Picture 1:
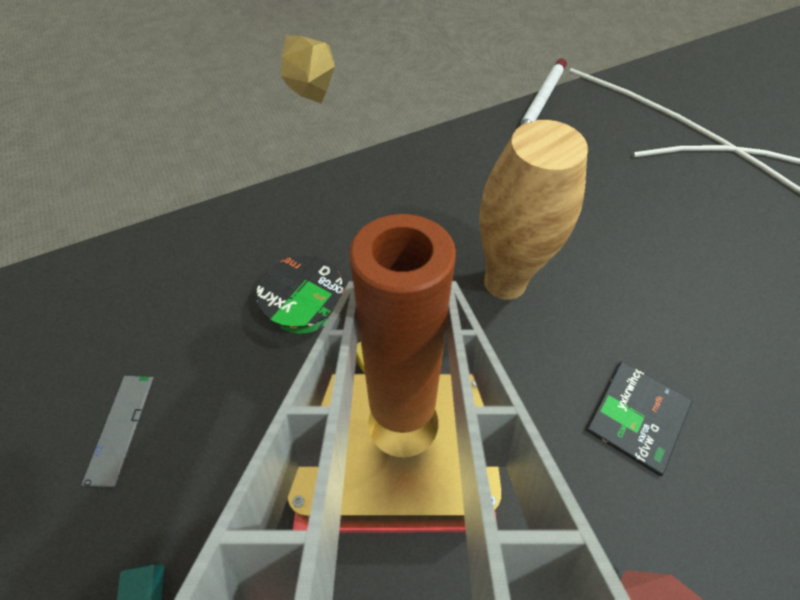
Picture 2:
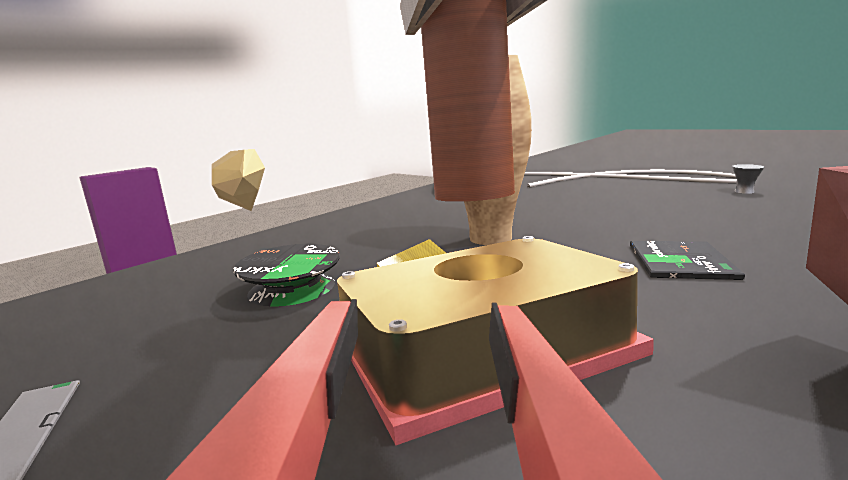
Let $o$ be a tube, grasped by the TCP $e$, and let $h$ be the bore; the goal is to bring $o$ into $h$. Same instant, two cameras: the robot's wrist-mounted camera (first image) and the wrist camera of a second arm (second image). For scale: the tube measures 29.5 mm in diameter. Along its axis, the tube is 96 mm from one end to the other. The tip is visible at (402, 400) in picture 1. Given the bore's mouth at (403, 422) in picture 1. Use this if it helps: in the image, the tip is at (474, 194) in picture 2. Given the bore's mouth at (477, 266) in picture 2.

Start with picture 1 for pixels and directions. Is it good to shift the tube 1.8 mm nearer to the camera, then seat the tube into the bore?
Not yet. That move goes the wrong way. Move the tube 1.8 mm further from the camera. Then slide it straight in.
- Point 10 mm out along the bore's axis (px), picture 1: (403, 413)
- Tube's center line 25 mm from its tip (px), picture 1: (402, 373)
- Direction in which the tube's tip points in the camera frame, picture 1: [0.00, 0.61, 0.80]
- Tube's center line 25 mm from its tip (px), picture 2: (470, 126)
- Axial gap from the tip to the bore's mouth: 28.2 mm
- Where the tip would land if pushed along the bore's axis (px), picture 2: (479, 267)
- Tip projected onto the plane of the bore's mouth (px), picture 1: (402, 425)
